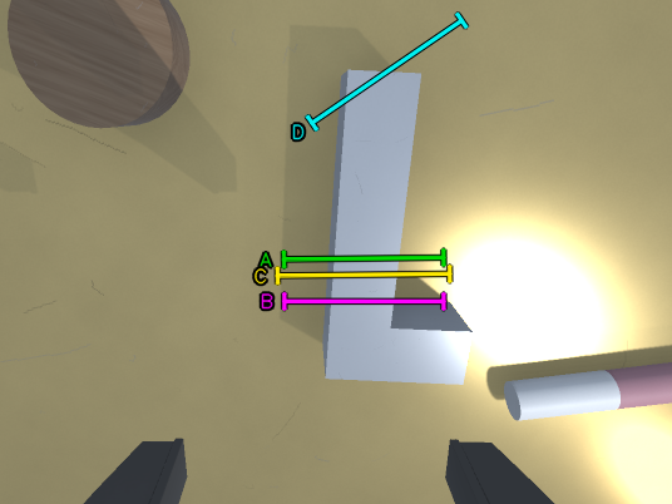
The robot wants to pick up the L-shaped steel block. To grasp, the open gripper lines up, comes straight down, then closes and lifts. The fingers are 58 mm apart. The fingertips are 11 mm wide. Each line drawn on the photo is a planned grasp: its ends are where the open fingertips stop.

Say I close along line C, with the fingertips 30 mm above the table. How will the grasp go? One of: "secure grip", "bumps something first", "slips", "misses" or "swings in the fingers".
misses
